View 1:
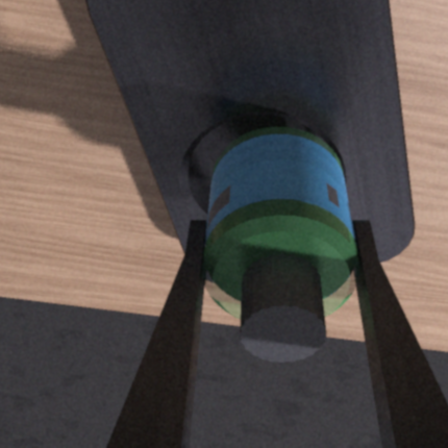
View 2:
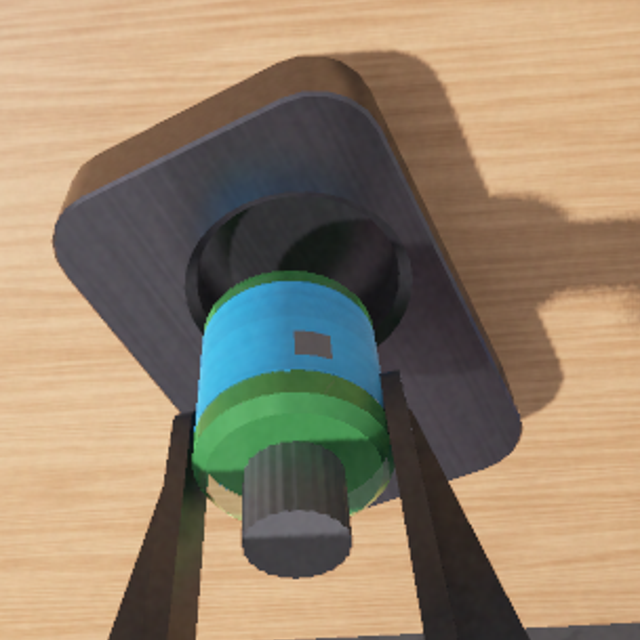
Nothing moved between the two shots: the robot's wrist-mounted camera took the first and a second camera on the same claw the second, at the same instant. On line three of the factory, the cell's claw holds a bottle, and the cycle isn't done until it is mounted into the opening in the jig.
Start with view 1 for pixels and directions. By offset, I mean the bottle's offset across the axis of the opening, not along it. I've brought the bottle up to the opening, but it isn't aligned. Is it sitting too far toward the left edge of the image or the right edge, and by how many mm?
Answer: The right edge, 3.6 mm
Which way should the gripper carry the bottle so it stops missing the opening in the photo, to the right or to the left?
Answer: It should carry it to the left.
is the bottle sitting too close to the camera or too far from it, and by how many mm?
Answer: too close to the camera, 5.4 mm
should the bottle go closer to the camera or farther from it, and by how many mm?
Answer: farther from the camera, 5.4 mm
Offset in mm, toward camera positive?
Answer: 5.4 mm
